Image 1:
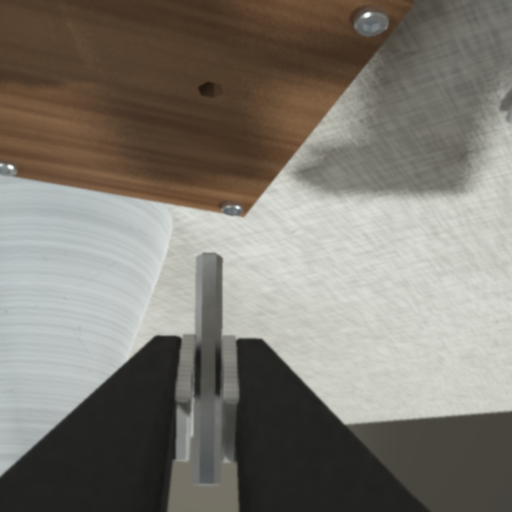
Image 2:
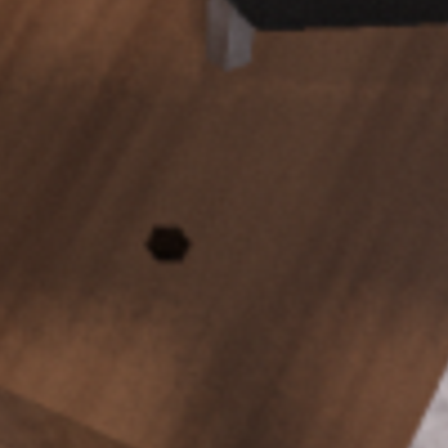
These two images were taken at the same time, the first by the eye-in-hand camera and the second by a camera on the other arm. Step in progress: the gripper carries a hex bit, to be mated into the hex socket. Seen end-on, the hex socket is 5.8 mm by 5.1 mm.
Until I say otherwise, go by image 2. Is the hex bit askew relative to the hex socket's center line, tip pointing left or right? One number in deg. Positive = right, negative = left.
7
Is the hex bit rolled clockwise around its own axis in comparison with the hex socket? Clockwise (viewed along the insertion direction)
No
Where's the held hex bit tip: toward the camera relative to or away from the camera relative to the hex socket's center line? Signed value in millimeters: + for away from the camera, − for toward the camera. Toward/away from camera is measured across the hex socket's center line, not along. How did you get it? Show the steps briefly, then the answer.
Image 2: tip at [228, 52], hex socket at [167, 244]
Image 1: tip at [209, 255], hex socket at [210, 90]
Let g be the gap along the axis, d the offset away from image 2's camera, and s the offset to the right in image 2
s ≈ 0.5 mm
In image 2 it looks 20.2 mm out along the axis: 0.55 g + 0.84 d = 20.2
In image 1 it looks 30.5 mm out along the axis: 0.8 g - 0.06 d - 0.59 s = 30.5
Solving: g = 38.4 mm, d = -1.1 mm
Answer: -1.1
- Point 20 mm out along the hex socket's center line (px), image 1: [207, 173]
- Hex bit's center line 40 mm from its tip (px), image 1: [206, 467]
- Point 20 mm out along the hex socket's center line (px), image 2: [195, 147]
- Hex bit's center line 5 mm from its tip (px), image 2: [231, 21]
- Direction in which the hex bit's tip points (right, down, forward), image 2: [0.13, 0.38, 0.92]
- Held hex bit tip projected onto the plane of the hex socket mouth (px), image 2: [170, 251]
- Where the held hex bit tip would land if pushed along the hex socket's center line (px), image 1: [215, 89]
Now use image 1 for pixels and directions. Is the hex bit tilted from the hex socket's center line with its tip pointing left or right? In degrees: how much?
Left, 1 degree
